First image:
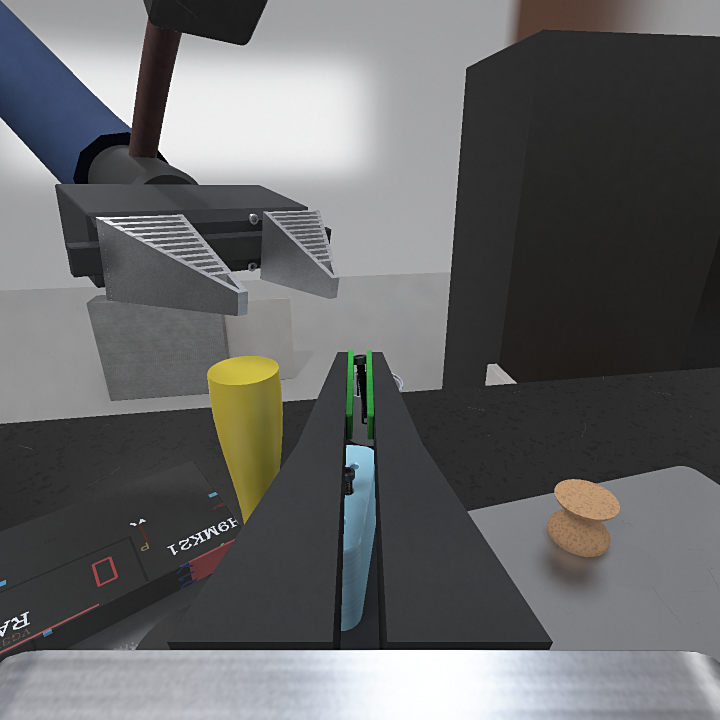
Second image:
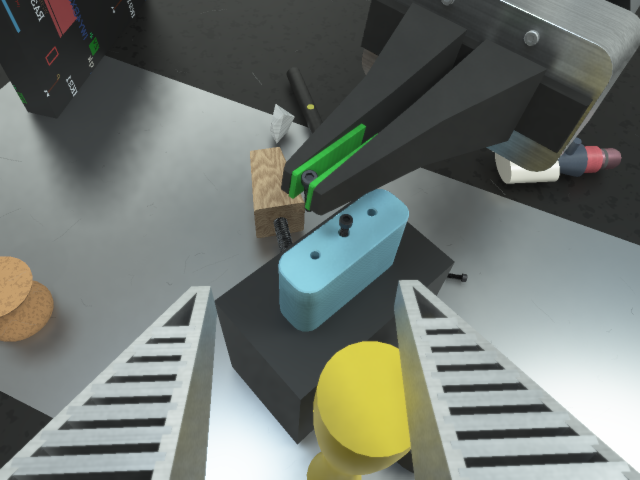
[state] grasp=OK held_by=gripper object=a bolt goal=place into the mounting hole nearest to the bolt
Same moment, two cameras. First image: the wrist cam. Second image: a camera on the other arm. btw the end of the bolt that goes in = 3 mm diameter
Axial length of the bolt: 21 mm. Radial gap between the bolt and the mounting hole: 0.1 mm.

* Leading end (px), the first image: (367, 417)
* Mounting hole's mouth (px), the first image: (354, 465)
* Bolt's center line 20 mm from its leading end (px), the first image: (359, 359)
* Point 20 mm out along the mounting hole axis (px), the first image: (353, 417)
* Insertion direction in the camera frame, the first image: [0.00, 0.92, 0.40]
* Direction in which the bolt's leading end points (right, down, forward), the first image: [0.13, 0.97, 0.21]
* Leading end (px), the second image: (309, 207)
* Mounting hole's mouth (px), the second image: (314, 254)
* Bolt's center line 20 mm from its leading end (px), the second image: (309, 178)
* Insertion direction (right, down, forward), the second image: [-0.05, 0.54, 0.84]
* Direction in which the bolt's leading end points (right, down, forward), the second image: [-0.02, 0.33, 0.94]
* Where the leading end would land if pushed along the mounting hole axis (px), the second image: (307, 244)
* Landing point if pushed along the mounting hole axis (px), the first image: (367, 468)
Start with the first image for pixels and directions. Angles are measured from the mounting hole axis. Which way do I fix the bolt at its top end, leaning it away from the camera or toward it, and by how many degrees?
Toward the camera, 11°
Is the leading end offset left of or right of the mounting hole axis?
Right
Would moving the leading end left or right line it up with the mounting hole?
Left
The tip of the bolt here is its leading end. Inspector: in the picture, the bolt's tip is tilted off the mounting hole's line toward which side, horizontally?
Right
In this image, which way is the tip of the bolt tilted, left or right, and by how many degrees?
Right, 7 degrees
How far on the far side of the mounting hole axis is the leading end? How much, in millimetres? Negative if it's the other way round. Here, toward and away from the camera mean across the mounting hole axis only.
-1.4
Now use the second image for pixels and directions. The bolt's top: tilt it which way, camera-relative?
Away from the camera.
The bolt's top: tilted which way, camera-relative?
Toward the camera.
